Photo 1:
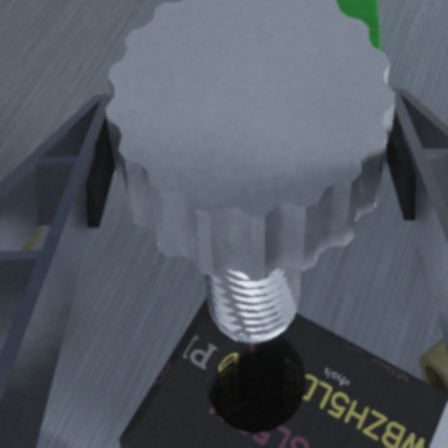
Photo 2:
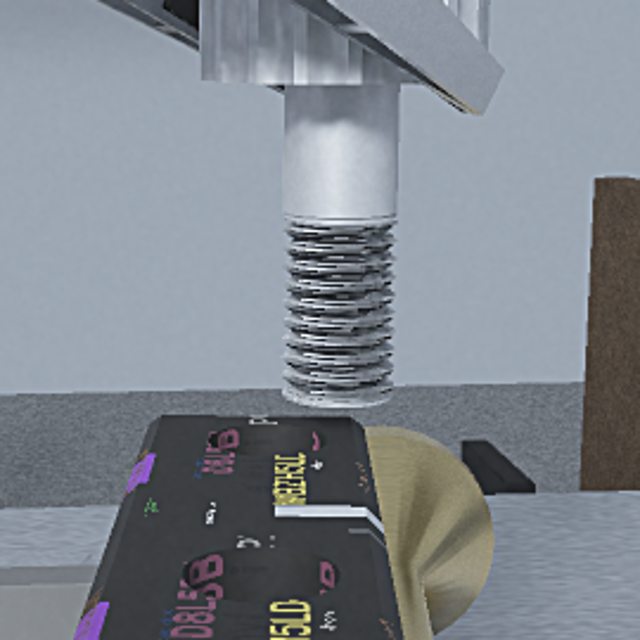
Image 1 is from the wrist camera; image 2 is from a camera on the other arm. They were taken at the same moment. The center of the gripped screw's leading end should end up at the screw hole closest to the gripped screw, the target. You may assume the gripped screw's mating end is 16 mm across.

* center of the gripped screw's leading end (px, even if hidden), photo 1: (253, 298)
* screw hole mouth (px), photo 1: (256, 379)
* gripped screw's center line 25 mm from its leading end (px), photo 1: (252, 221)
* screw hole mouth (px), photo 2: (267, 439)
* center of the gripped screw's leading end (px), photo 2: (337, 397)
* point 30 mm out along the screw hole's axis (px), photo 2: (268, 222)
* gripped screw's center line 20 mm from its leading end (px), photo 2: (339, 256)
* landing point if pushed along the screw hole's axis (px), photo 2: (336, 428)
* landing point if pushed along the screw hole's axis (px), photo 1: (253, 311)
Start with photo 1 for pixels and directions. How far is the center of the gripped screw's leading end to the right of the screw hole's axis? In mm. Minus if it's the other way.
0
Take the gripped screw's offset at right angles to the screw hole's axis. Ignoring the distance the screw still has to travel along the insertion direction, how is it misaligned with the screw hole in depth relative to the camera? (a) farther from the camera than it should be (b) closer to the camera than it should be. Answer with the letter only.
a
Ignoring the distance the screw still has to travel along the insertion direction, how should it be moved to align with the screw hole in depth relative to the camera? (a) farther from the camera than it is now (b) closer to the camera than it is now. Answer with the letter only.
b
